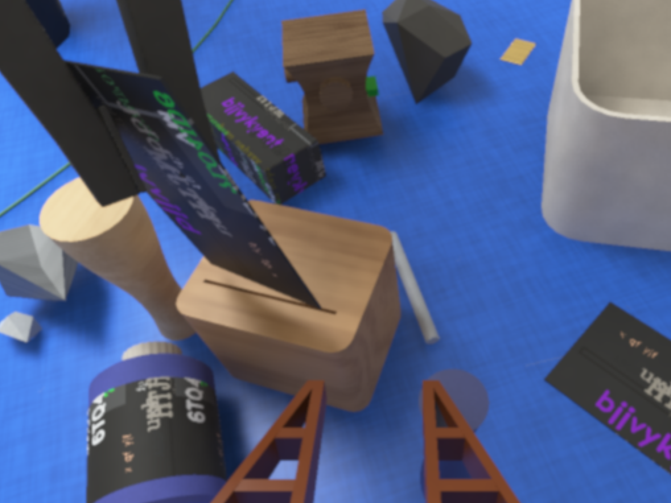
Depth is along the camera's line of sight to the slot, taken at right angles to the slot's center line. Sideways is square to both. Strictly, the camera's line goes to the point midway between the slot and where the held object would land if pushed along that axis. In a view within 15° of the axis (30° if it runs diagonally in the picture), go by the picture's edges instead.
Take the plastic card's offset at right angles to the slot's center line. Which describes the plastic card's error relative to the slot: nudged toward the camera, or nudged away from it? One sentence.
It's nudged toward the camera.

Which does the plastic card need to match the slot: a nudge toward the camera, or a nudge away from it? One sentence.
It needs a nudge away from the camera.

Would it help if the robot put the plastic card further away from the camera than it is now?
Yes

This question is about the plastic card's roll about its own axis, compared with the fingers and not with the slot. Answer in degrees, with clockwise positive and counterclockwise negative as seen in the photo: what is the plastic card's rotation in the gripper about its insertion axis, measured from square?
-20°

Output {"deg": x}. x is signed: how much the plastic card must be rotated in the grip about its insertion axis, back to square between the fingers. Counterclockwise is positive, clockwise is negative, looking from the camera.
{"deg": -20}

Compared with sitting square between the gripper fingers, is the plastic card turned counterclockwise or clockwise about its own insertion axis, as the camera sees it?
Counterclockwise

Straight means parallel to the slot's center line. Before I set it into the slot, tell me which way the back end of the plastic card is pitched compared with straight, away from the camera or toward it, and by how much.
Away from the camera by 7°

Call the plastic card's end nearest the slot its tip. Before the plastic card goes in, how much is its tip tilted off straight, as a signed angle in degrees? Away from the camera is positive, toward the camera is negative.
-7°

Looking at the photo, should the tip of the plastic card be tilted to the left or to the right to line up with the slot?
To the left.

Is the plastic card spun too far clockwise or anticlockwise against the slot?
clockwise

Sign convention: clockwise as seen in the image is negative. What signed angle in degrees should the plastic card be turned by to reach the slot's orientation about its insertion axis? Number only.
13

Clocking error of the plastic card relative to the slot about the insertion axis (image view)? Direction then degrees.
CW 13 deg
